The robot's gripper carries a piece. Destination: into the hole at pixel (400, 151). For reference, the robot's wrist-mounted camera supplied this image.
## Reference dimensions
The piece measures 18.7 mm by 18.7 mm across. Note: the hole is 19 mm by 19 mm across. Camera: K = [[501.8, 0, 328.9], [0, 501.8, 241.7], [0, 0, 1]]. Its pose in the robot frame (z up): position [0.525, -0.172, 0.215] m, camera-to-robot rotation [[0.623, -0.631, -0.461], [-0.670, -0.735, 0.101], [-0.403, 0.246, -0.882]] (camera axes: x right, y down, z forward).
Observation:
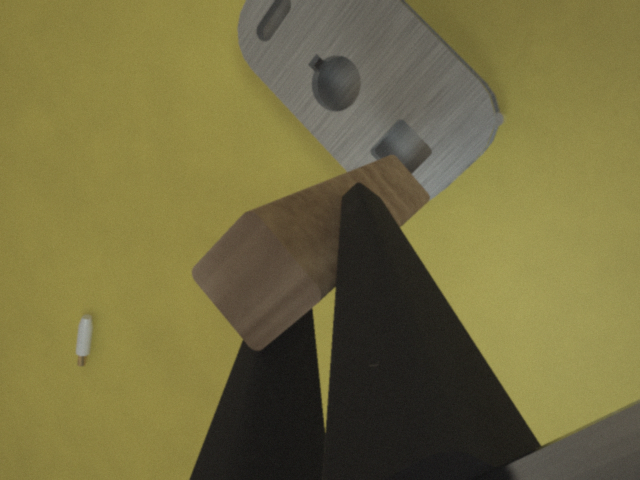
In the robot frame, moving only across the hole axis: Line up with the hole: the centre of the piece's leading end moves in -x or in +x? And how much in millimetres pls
-x, 0.3 mm

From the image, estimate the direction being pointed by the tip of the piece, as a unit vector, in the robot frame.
[0.00, 0.03, -1.00]

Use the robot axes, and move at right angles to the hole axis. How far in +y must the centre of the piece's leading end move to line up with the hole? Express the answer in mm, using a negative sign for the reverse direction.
13.7

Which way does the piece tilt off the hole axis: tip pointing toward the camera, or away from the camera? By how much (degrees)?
Away, 1°

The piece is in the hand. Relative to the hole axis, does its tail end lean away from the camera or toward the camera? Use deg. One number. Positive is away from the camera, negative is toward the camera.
-1

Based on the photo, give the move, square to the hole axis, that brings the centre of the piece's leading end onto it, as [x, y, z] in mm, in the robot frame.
[-0.3, 13.7, 0.0]

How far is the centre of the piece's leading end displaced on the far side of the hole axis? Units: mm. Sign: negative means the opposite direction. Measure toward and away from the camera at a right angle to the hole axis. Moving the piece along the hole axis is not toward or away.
-5.4

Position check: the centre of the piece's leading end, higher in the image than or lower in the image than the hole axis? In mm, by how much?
Lower, 12.5 mm

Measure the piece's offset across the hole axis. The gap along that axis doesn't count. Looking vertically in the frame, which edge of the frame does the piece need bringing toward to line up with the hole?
The top edge

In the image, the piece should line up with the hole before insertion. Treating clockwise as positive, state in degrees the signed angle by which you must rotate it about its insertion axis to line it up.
-3°

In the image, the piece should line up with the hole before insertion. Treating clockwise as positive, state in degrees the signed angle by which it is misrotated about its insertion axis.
+3°

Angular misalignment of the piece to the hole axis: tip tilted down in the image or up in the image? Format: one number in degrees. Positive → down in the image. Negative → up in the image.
-1

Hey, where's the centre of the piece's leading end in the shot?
(390, 194)

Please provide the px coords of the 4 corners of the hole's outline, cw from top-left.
(400, 117), (434, 151), (400, 185), (368, 151)

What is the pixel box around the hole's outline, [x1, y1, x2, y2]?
[368, 117, 434, 185]

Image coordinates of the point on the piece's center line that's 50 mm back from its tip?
(330, 233)

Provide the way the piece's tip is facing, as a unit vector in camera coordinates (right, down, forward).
[0.38, -0.26, 0.89]

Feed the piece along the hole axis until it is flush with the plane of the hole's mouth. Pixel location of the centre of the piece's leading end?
(424, 175)

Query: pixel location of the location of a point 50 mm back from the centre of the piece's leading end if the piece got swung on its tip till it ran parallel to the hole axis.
(325, 230)

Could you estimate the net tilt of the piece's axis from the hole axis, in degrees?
1°
